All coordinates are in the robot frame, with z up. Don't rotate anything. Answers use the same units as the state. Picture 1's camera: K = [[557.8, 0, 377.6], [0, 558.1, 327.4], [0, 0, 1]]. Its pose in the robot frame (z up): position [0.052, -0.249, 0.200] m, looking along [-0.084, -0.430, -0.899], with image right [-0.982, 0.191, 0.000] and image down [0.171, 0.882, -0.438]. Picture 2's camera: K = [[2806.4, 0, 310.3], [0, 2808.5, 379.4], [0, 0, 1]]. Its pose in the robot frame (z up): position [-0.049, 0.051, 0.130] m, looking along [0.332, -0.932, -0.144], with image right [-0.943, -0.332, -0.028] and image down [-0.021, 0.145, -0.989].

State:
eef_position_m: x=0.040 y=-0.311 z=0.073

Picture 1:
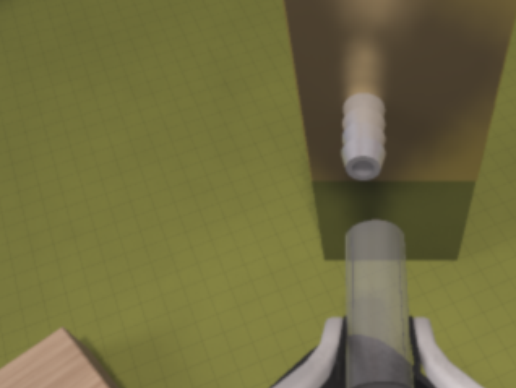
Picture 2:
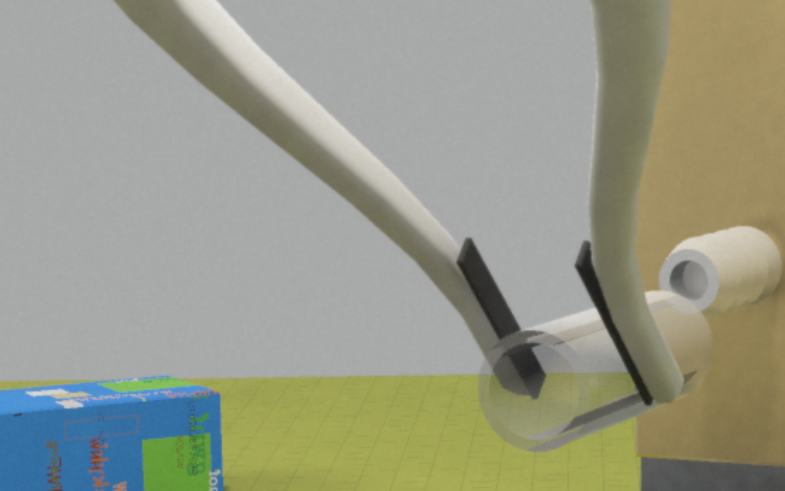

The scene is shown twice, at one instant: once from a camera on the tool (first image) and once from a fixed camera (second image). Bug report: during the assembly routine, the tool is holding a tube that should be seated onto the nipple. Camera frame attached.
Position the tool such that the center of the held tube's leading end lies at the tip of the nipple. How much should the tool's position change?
x=0.000 y=-0.018 z=0.007
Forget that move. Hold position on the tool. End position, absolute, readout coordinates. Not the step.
x=0.040 y=-0.311 z=0.073
